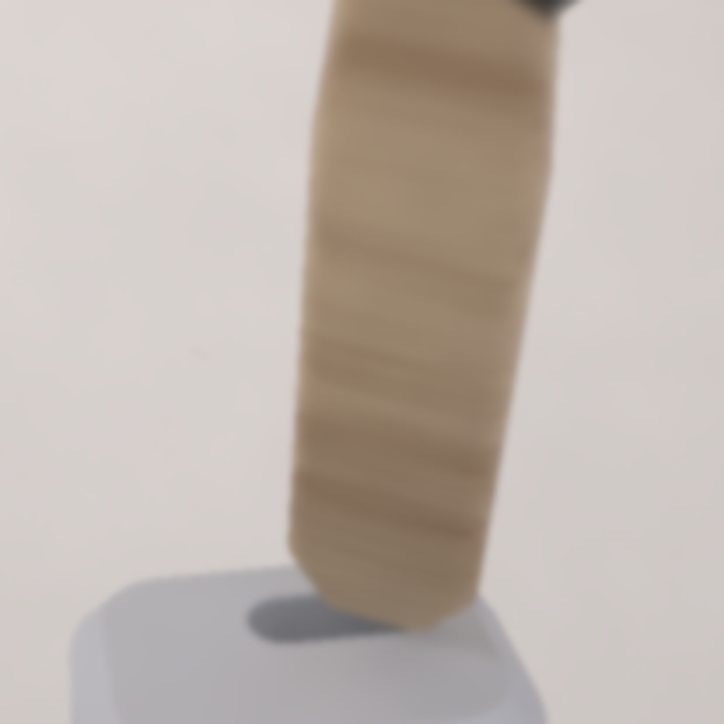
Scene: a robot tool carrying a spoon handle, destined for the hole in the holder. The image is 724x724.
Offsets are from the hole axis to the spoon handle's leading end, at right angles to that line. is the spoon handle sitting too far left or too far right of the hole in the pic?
too far right
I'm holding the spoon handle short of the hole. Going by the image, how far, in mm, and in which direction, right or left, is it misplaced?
1.7 mm, right
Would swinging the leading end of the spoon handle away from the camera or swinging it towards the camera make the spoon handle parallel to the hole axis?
Towards
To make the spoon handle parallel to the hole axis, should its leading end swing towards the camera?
Yes
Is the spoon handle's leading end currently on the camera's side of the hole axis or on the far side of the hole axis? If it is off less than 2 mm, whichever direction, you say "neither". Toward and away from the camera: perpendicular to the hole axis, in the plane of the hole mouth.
neither
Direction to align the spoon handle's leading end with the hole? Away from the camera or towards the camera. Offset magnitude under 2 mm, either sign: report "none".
none
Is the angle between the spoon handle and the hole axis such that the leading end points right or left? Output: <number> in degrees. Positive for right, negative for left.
-3.7
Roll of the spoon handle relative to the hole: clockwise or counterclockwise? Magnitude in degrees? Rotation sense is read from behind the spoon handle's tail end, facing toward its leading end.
Clockwise, 26.1 degrees
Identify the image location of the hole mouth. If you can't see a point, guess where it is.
[347, 613]
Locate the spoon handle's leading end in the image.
[377, 603]
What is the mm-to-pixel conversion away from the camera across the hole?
10.3
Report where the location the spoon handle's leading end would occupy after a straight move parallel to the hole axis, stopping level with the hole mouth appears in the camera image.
[377, 628]
